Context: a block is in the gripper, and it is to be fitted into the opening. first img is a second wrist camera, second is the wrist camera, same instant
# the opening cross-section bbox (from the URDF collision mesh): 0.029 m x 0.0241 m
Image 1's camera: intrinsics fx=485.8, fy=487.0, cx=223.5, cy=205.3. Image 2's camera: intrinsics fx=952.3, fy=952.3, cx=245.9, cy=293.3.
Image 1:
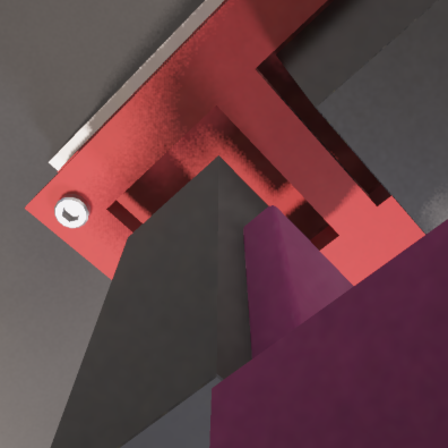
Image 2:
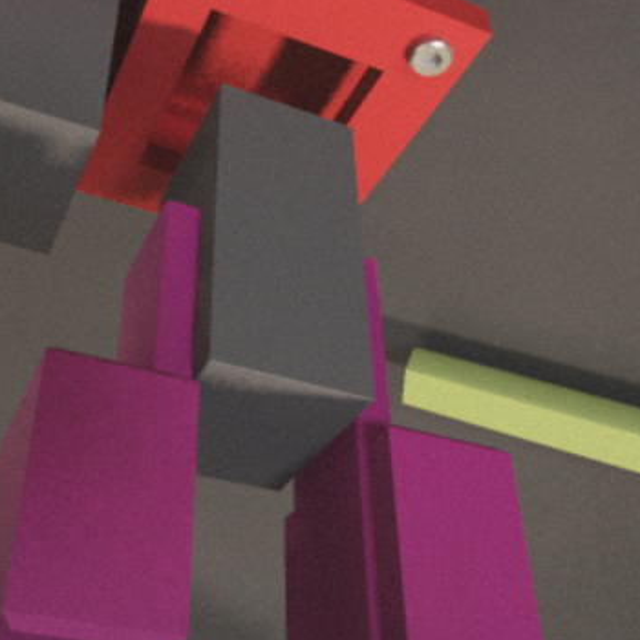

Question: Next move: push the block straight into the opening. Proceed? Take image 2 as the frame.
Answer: Yes. It's lined up and straight, so guide it straight in.
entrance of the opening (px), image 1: (224, 222)
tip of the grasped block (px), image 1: (228, 250)
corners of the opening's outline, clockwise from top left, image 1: (106, 209), (216, 105), (339, 235), (231, 318)
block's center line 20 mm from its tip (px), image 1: (231, 344)
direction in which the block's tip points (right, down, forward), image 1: [-0.01, -0.41, 0.91]
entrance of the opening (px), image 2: (254, 120)
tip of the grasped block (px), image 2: (251, 166)
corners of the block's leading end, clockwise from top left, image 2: (221, 82), (352, 127), (277, 236), (159, 201)
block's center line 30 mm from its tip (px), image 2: (249, 358)
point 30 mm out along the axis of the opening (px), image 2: (253, 295)
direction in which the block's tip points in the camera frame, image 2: [0.01, -0.79, 0.61]
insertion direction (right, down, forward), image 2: [0.01, -0.80, 0.60]
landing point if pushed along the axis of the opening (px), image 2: (252, 117)
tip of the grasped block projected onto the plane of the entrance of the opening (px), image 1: (227, 221)
